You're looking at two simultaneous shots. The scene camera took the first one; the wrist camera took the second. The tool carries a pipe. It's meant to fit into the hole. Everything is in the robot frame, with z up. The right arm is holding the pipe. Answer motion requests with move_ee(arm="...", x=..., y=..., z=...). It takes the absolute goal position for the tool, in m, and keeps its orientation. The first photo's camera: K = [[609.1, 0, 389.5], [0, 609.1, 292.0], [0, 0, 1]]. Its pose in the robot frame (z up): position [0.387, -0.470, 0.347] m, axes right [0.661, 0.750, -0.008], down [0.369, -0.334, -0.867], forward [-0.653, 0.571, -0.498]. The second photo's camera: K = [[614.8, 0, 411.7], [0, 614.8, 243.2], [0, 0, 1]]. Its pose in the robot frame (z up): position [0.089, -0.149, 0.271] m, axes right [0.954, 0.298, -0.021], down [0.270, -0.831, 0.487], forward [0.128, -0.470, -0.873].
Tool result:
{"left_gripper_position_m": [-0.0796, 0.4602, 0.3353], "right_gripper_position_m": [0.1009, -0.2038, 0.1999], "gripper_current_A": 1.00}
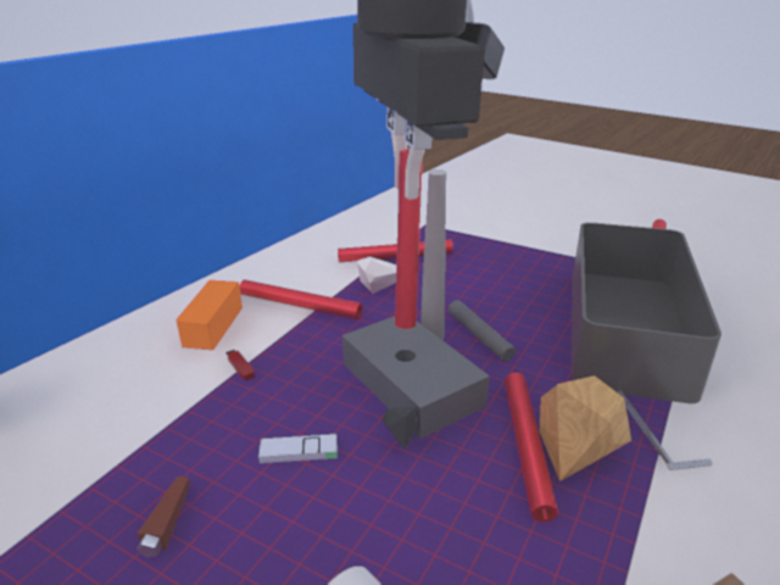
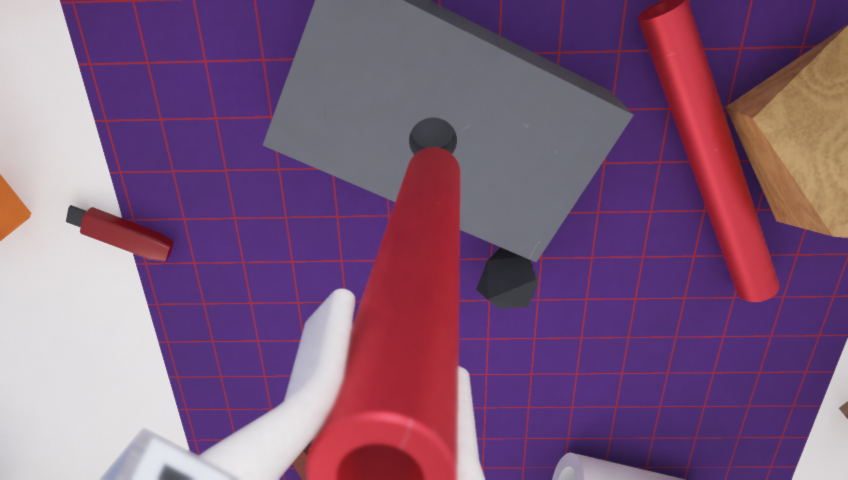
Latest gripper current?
1.00 A

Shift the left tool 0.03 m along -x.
move_ee(arm="left", x=-0.1096, y=0.4602, z=0.3353)

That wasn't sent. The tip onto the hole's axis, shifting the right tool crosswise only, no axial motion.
move_ee(arm="right", x=0.1010, y=-0.2038, z=0.1999)
